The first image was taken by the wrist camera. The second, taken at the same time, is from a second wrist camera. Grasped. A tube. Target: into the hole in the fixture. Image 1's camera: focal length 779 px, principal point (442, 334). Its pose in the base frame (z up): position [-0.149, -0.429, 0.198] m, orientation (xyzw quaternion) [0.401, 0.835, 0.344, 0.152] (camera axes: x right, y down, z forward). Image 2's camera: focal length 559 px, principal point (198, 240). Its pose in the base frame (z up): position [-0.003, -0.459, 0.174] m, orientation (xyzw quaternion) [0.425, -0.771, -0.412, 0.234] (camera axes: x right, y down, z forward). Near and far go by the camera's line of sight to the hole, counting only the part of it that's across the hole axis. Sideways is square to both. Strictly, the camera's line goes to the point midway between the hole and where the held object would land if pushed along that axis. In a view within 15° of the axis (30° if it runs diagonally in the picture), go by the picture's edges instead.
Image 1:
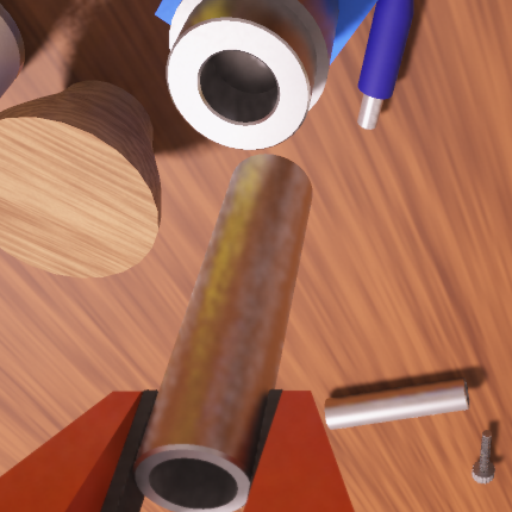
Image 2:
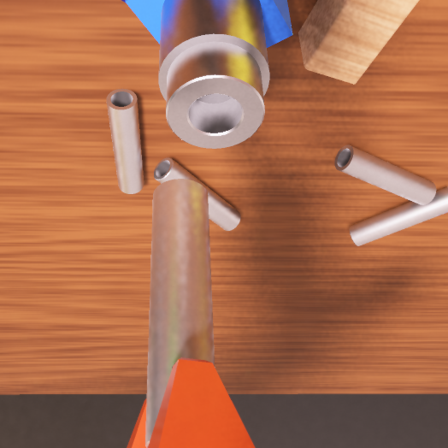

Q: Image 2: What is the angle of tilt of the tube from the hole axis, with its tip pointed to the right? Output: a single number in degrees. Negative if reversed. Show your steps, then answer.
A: Tip at (180, 196)
30 mm back along its center line: (181, 321)
If it were straight, that would be at (179, 321)
The difference has a component of 1.6 px to the right
At about 5.29 px/mm, that's 1.6 / 5.29 = 0.3 mm
Its back end leans asin(0.3 / 30) = 1° that way, so its tip points to the left
So: -1
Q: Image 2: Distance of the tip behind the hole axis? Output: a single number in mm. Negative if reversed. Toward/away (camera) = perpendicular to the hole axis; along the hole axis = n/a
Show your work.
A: Image 2: tip at (180, 196), hole at (215, 115)
Image 1: tip at (272, 189), hole at (238, 89)
Let g be the gap along the axis, d the offset away from image 2's camera, and s the offset to the right in image 2
s ≈ -8.1 mm
In image 2 it looks 16.9 mm out along the axis: 0.69 g + 0.72 d + 0.03 s = 16.9
In image 1 it looks 11.6 mm out along the axis: 0.49 g - 0.63 d - 0.6 s = 11.6
Solving: g = 19.9 mm, d = 4.8 mm
So: +4.8
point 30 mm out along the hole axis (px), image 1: (201, 194)
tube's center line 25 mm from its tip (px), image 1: (242, 300)
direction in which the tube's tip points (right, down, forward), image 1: [-0.01, -0.69, 0.72]
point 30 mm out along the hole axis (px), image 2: (219, 221)
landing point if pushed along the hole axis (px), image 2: (181, 130)
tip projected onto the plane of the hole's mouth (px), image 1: (288, 122)
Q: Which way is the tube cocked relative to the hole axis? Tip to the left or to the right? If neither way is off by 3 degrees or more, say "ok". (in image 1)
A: ok
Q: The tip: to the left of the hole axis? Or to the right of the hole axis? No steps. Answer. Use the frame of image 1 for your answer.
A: right
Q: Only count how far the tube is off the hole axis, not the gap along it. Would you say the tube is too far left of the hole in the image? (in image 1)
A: No
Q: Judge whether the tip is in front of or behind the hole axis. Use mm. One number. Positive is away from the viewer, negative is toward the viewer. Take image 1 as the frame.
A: +2.8
